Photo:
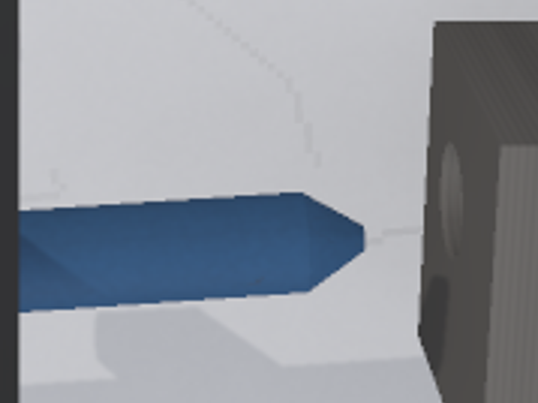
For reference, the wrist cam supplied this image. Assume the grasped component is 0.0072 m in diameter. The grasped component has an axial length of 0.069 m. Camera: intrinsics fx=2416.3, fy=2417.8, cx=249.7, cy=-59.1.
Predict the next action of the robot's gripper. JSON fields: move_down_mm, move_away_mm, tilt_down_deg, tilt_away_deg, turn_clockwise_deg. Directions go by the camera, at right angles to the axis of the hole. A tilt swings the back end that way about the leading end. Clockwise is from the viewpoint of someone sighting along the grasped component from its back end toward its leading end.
{"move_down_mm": -2.6, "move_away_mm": 5.8, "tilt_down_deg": -3, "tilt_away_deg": -1, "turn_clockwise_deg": 0}
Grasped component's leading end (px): (363,238)
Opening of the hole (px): (451,201)
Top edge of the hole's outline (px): (449,146)
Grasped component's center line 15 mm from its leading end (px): (154,252)
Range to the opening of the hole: 18.1 cm
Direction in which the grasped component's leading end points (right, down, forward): [0.99, -0.06, 0.08]
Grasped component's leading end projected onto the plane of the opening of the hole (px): (466,236)
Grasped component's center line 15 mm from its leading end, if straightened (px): (153,241)
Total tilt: 3 degrees
